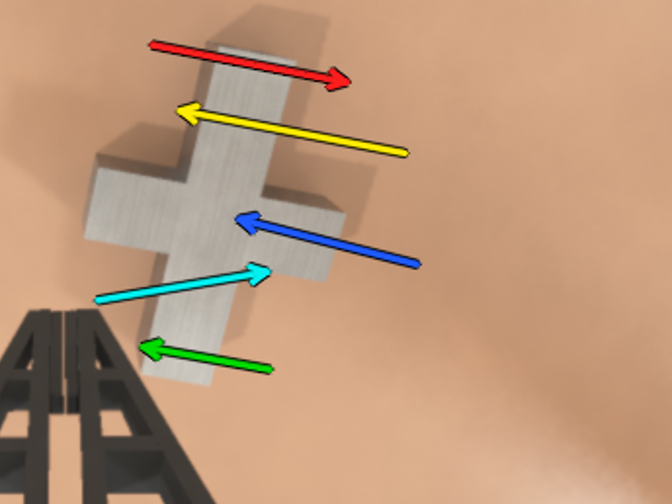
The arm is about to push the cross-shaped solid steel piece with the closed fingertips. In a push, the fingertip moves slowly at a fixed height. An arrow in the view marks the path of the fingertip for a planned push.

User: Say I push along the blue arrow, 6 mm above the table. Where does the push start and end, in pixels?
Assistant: From (416, 264) to (239, 219)

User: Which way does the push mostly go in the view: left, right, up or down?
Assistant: left

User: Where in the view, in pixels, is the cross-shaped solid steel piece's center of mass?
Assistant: (208, 216)

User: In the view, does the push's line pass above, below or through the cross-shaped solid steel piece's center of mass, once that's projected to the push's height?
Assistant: Through it

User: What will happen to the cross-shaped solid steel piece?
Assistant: It slides along with almost no turn.
